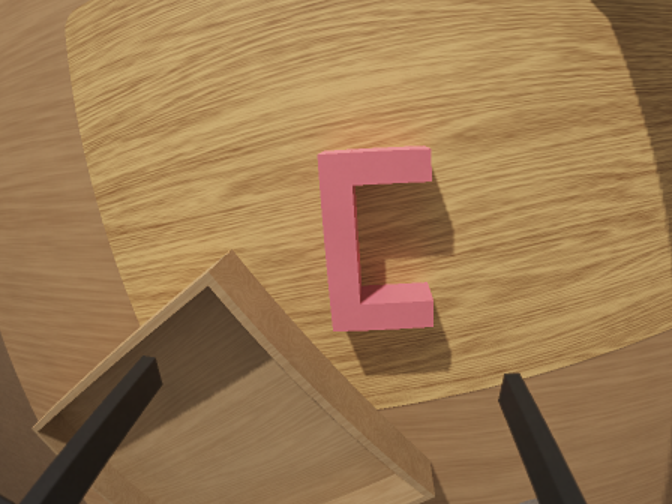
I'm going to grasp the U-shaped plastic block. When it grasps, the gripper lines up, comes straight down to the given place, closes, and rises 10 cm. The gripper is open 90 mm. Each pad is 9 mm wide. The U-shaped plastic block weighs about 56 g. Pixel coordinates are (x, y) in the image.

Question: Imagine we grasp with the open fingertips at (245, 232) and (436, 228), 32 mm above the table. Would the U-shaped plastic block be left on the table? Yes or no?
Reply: Yes
